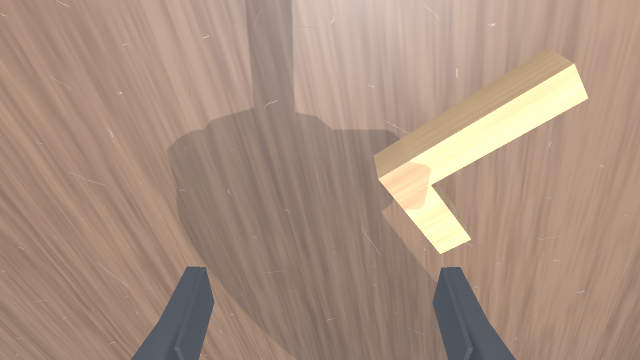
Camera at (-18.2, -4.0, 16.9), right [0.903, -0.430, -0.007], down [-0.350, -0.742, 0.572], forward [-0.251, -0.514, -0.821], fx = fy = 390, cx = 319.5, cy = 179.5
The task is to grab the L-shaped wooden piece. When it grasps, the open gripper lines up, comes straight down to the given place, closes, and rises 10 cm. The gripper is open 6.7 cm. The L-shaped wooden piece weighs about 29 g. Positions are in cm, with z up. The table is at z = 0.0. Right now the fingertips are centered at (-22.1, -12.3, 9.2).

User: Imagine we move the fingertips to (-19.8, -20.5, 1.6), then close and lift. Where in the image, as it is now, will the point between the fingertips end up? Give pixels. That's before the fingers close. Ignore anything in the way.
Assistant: (424, 254)

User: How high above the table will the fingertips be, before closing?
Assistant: 1.6 cm

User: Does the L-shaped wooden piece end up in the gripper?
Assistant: No

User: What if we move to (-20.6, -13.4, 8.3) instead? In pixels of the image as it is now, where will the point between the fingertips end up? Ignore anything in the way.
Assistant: (380, 273)

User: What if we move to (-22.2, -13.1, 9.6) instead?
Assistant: (332, 315)

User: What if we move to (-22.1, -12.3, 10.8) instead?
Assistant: (323, 335)

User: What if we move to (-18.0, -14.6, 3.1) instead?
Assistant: (432, 180)
